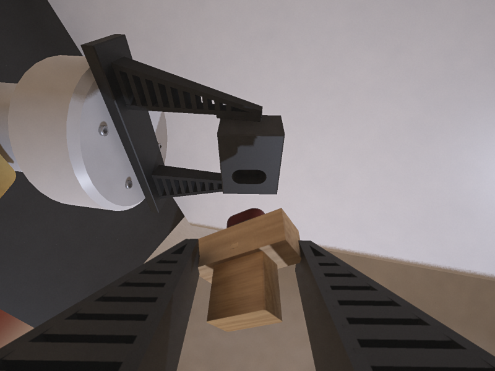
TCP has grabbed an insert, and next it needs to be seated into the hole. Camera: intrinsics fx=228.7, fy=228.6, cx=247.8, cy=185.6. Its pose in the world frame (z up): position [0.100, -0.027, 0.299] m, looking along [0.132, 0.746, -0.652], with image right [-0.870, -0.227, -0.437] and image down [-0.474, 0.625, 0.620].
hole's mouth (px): (249, 177)
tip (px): (246, 218)
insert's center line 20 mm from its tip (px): (245, 260)
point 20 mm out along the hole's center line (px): (248, 205)
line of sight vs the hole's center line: 40°
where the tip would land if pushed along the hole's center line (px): (247, 177)

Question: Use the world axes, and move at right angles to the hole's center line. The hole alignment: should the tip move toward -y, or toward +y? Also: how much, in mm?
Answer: 0.2 mm -y

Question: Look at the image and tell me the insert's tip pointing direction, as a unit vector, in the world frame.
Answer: [0.41, 0.12, -0.90]

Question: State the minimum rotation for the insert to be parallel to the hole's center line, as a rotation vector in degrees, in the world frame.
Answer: [0, 0, 0]

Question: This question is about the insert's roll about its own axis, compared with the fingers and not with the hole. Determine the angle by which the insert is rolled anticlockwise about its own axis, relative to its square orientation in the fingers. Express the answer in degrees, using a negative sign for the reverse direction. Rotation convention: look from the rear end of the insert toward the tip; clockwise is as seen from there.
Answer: 31

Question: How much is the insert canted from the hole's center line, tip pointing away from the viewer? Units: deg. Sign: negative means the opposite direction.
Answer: 0

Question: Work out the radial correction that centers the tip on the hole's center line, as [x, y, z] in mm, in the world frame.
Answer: [-0.9, -0.2, -0.4]

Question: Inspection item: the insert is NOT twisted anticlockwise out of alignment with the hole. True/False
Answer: False

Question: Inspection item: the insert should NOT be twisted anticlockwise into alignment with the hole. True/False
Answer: True
